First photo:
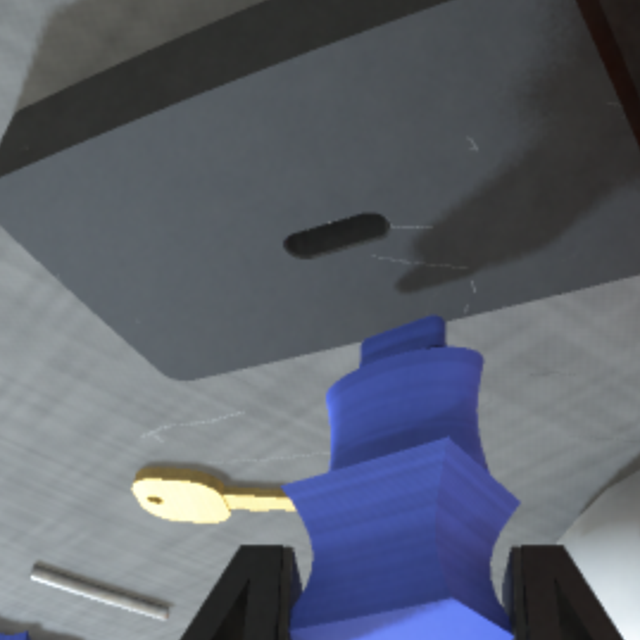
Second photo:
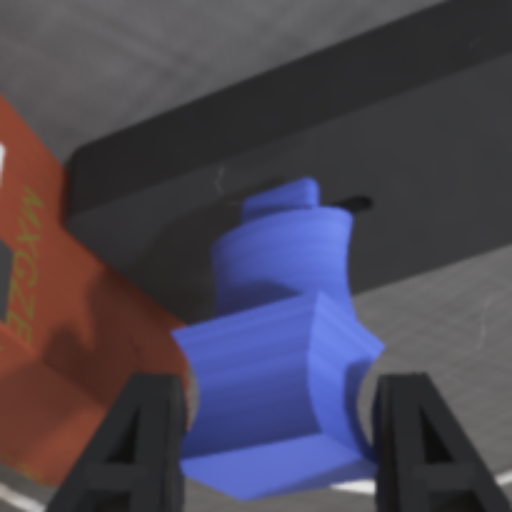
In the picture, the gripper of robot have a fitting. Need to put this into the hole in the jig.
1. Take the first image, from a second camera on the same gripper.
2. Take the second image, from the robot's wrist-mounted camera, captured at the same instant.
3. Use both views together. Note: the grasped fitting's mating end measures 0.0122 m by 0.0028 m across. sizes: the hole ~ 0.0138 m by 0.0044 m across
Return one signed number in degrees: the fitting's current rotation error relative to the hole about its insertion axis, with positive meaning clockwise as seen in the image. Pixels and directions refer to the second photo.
-5
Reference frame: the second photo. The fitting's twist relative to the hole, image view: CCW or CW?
CCW
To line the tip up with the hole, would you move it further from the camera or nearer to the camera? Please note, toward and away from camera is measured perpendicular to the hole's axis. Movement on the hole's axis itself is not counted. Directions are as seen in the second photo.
further
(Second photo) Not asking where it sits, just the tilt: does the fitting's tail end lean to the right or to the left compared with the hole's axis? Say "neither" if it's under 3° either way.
left
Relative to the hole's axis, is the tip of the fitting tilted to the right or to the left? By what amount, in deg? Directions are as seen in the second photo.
right, 4°
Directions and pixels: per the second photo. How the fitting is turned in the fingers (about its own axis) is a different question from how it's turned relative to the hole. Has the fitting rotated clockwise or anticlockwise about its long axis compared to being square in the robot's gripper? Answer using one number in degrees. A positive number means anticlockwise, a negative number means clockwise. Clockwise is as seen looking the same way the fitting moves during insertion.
31
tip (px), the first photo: x=402, y=332
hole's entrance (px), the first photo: x=336, y=236
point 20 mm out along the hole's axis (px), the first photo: x=316, y=375
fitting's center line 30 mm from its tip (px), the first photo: x=402, y=550
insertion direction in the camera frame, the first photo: [0.07, -0.77, 0.64]
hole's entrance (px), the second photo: x=330, y=214
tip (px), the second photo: x=279, y=193
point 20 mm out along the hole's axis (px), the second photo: x=343, y=327
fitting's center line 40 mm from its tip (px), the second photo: x=279, y=465
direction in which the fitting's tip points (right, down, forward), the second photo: [0.00, -0.76, 0.65]
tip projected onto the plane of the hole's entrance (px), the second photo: x=277, y=168
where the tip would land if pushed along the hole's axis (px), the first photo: x=404, y=303
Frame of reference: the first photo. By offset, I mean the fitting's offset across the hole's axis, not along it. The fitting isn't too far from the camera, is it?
Yes, it is.
